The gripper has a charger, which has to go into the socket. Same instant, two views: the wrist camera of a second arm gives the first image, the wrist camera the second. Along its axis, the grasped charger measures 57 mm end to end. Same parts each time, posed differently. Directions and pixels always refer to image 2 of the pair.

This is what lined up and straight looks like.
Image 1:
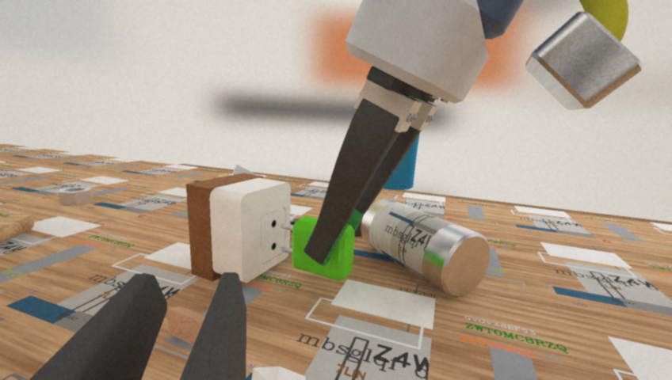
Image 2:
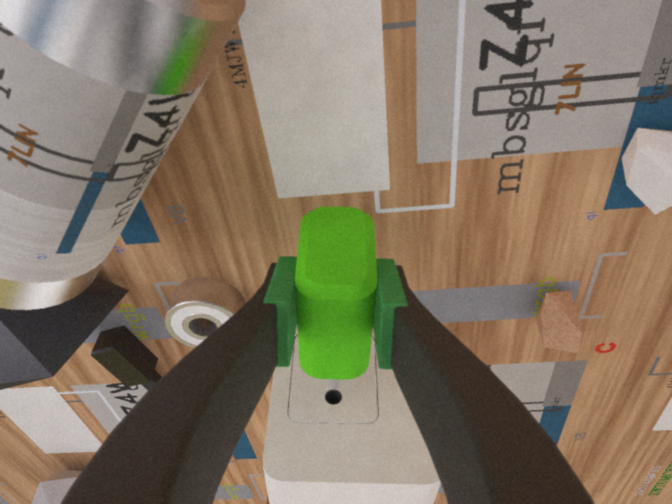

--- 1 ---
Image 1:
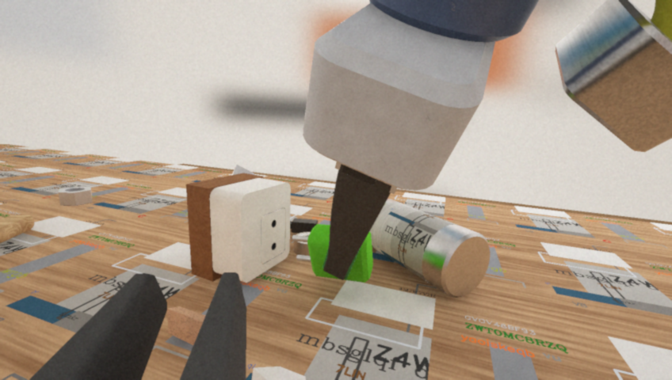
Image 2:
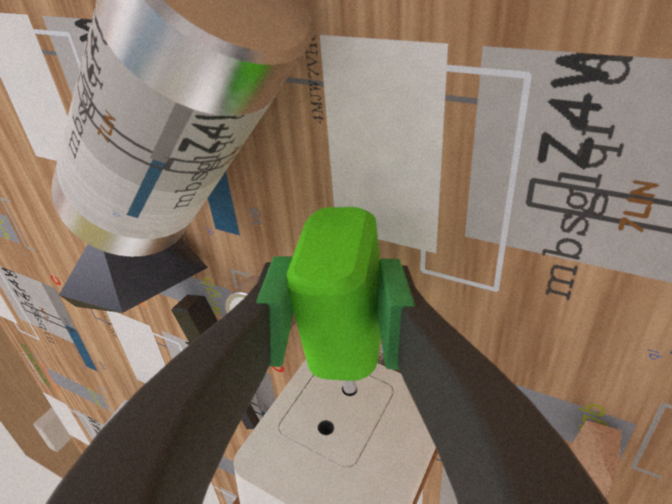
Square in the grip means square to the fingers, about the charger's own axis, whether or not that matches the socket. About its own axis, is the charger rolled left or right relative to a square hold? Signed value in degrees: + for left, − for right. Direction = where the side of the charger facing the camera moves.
9

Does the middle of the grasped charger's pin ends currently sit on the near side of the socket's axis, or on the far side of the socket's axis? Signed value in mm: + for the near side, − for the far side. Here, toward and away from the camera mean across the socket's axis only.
-2.9

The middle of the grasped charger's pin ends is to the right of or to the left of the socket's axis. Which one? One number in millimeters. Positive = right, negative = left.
4.6

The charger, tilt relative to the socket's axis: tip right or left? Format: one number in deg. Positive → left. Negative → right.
-10
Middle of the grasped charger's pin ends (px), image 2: (354, 366)

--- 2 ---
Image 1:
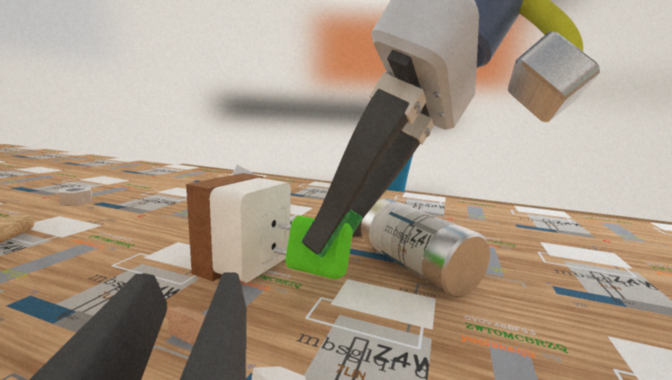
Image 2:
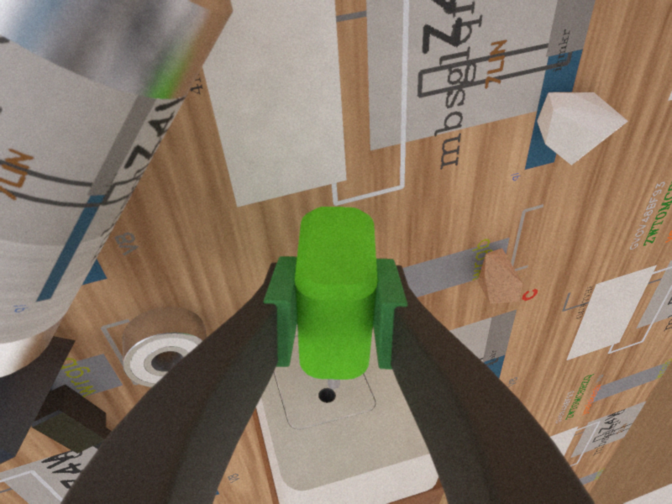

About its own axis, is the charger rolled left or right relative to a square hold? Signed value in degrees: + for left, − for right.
0

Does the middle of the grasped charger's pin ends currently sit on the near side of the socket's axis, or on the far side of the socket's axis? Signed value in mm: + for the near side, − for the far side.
-0.9

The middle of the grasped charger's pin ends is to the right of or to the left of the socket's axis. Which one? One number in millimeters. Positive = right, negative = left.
5.1

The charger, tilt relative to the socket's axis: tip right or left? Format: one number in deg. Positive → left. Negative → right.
-2
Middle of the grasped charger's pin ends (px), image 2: (334, 361)

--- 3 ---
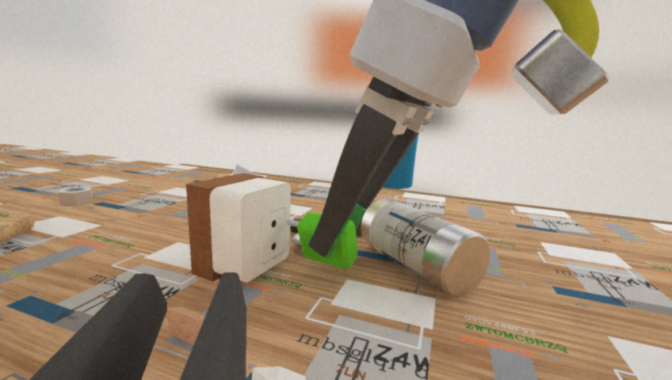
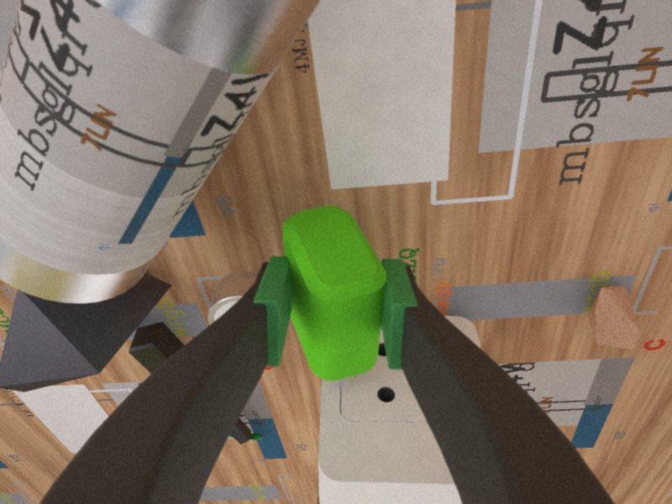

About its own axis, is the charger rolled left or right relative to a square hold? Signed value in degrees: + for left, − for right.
-21

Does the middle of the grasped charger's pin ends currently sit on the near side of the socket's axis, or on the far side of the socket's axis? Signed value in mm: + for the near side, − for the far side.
-0.7

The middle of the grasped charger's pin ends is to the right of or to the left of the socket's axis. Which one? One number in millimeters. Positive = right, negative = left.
-19.6

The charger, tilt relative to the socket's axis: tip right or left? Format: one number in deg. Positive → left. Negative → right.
0
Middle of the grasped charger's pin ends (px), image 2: (330, 361)

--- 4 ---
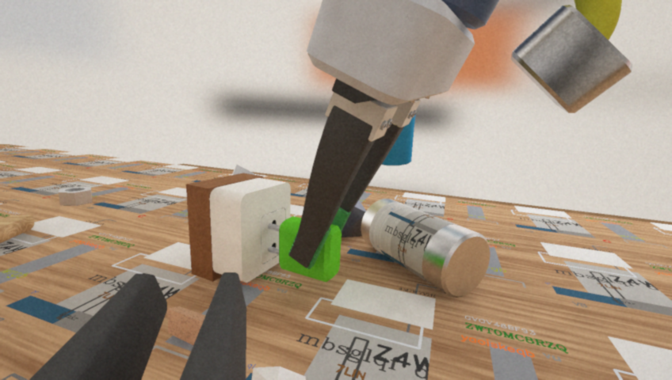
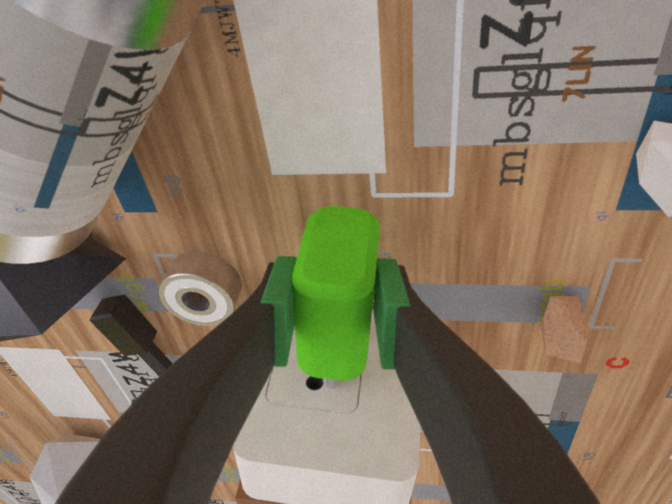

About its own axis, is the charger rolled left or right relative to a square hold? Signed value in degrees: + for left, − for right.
6

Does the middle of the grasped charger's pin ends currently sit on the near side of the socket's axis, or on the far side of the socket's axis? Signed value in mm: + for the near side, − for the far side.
0.8

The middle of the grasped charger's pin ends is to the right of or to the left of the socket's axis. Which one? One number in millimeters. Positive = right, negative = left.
6.0

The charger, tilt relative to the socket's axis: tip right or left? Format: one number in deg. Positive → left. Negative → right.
0
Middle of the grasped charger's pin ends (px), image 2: (335, 361)

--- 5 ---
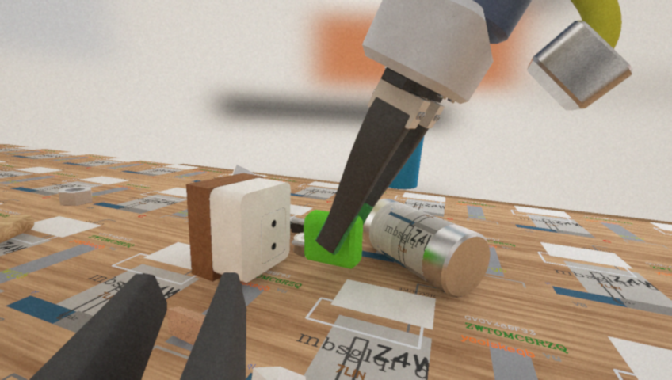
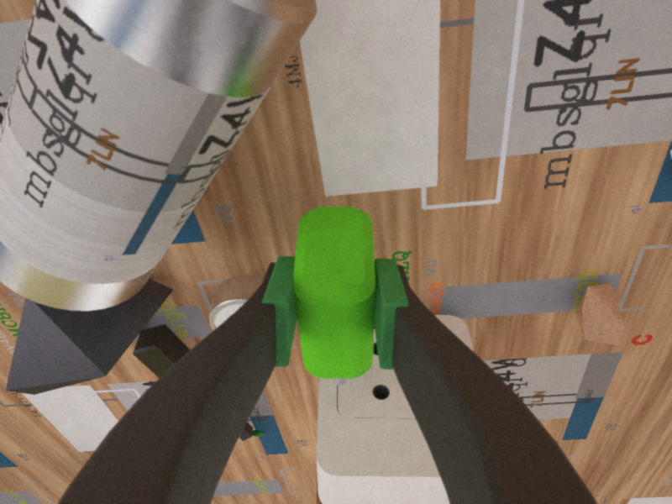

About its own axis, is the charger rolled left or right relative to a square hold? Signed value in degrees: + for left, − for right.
0

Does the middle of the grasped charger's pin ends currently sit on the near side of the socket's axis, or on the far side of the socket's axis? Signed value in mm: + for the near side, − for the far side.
1.6

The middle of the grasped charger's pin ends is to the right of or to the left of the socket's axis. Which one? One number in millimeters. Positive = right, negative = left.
-14.8

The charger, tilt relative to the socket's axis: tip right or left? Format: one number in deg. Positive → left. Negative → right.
-2
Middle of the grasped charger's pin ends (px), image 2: (340, 357)
